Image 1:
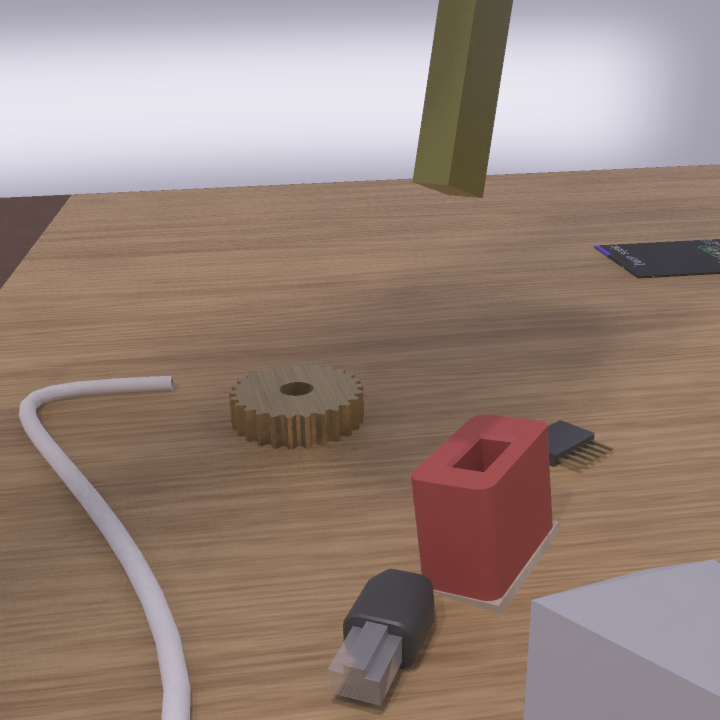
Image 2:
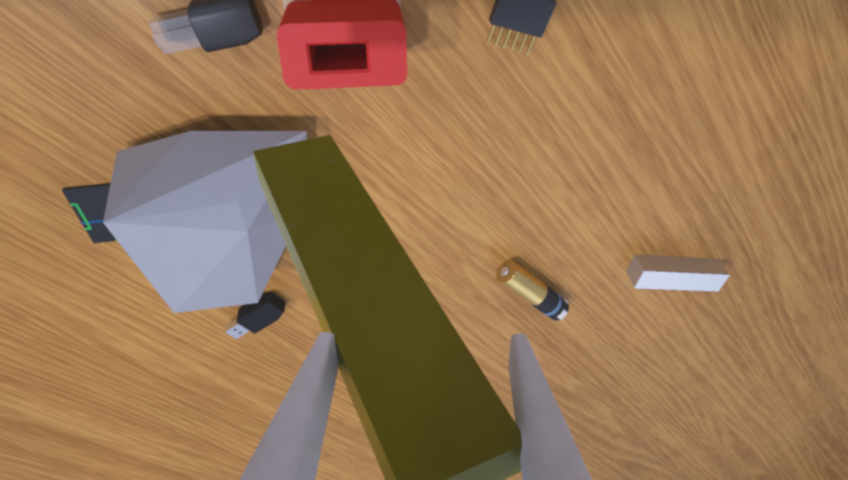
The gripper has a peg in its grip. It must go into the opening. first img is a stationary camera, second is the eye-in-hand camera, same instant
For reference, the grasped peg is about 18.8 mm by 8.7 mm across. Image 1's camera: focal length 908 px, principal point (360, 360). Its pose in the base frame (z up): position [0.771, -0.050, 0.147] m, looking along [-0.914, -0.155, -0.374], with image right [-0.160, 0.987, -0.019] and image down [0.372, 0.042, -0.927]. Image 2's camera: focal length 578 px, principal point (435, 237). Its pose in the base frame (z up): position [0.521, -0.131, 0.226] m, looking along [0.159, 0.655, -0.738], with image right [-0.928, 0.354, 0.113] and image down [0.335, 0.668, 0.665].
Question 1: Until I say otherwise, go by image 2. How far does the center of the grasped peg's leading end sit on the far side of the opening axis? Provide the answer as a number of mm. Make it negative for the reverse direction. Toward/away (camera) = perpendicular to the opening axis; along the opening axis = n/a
4
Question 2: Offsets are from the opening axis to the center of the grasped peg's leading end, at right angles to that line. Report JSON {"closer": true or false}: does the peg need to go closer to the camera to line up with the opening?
{"closer": true}
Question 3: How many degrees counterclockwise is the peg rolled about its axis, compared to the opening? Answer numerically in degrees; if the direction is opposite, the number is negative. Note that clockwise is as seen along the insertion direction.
0
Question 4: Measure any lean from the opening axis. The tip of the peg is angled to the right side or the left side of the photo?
It is angled to the left side.
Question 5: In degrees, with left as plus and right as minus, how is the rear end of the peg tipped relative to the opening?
-20°
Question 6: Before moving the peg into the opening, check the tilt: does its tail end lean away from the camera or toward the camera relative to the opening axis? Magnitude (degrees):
Away, 1°
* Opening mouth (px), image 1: (481, 451)
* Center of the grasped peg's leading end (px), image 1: (448, 190)
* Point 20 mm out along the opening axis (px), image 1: (475, 379)
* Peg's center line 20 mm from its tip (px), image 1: (462, 99)
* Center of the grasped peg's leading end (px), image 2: (294, 157)
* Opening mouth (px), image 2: (338, 58)
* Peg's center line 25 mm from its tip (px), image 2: (325, 217)
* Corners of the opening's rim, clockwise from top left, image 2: (308, 46), (366, 44), (367, 70), (312, 72)
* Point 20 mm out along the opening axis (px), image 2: (337, 79)
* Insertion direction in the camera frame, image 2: [-0.11, -0.58, 0.81]
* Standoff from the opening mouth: 69 mm
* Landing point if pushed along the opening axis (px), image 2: (311, 63)
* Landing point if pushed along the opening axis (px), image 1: (471, 468)
